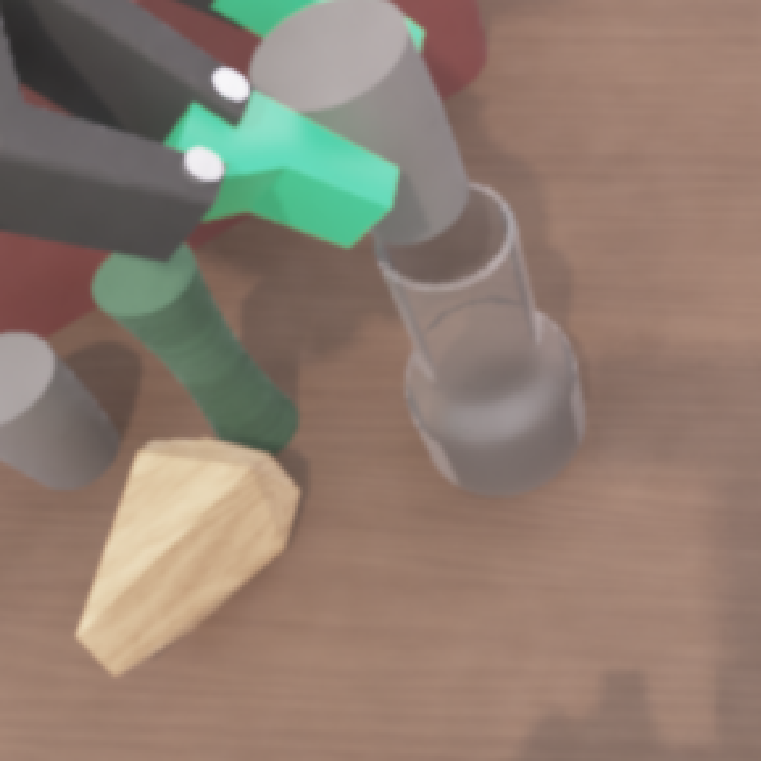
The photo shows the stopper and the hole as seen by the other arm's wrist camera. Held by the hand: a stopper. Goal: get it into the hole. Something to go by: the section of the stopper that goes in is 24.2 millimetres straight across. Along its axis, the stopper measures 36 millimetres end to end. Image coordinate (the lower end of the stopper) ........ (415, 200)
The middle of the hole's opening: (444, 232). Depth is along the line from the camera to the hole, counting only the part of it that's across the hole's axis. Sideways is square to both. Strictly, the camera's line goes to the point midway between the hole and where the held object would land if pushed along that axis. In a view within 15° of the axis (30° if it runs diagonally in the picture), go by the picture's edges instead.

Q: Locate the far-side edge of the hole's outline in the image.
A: (429, 188)
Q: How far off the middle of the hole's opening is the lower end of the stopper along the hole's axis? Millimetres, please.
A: 7.6 mm
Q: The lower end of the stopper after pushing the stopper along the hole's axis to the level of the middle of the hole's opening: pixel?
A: (424, 227)
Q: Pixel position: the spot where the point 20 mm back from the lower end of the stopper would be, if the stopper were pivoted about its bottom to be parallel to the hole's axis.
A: (387, 119)
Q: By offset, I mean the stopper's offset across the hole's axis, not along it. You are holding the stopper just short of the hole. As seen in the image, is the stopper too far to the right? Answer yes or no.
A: No
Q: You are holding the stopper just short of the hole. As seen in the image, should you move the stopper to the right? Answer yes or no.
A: Yes
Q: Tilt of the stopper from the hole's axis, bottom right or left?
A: Right
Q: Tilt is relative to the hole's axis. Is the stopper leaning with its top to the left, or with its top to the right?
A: Top to the left
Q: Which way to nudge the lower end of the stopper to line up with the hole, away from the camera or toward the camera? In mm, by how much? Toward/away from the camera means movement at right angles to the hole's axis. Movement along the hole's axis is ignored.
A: Toward, 2.8 mm
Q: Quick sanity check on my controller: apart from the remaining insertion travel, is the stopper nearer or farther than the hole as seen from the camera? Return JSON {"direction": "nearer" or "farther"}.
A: {"direction": "farther"}
